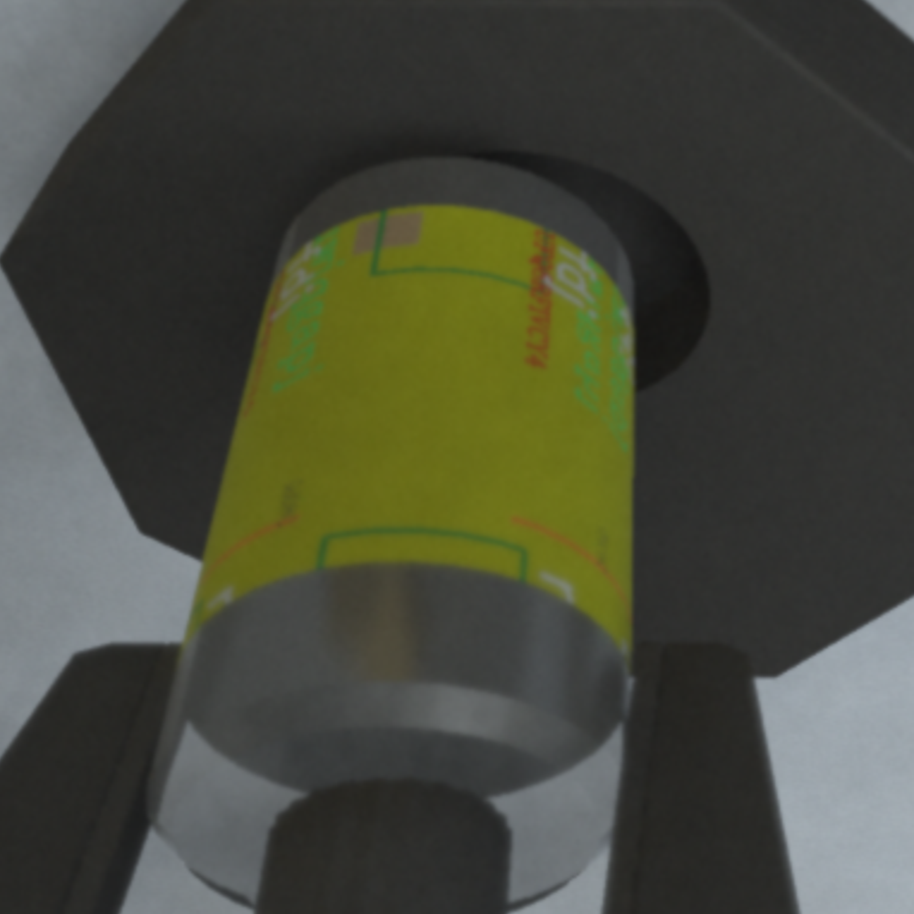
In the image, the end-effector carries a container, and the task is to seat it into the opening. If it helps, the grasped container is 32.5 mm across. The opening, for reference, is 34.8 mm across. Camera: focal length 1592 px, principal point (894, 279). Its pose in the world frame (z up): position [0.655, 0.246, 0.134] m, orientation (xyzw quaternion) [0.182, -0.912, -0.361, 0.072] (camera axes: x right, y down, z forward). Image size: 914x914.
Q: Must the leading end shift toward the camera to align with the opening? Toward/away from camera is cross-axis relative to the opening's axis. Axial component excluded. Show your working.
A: Leading end at (461, 277), opening at (535, 288)
Gap along the axis ≈ 3.6 mm
Pushed straight in, it lands at (468, 252)
Its miss has a component of 18.9 px toward the camera
Scale that way ≈ 7.28 px/mm
Offset = 18.9 / 7.28 = 2.6 mm
Answer: No
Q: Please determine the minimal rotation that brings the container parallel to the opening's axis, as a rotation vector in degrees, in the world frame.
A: [-2, 6, 0]
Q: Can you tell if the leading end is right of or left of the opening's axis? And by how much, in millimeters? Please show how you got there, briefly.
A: Leading end at (461, 277), opening at (535, 288)
Gap along the axis ≈ 3.6 mm
Pushed straight in, it lands at (468, 252)
Its miss has a component of 73.7 px left
Scale that way ≈ 10.49 px/mm
Offset = 73.7 / 10.49 = 7.0 mm
Answer: Left, 7.0 mm
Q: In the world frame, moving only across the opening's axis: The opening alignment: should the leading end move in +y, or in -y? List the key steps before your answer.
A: Move right ≈ 7.0 mm, along [-1.00, -0.04, 0.00]
Move away from the camera ≈ 2.6 mm, along [-0.04, 1.00, 0.00]
y: 7.0 × -0.04 + 2.6 × 1.0 = 2.3 mm
Answer: +y
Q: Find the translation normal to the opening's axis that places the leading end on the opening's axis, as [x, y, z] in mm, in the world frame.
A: [-7.1, 2.3, 0.0]
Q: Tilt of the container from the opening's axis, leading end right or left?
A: Left
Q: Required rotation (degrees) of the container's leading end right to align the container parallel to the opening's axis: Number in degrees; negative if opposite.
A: 6
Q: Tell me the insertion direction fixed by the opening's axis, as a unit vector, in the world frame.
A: [0.00, 0.00, -1.00]
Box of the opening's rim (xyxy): [355, 150, 710, 406]
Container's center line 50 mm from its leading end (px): (403, 745)
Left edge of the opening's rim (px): (356, 243)
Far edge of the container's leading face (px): (437, 377)
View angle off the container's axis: 43°
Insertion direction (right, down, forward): [0.00, -0.68, 0.73]
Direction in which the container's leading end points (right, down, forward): [-0.11, -0.68, 0.72]
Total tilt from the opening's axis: 7°
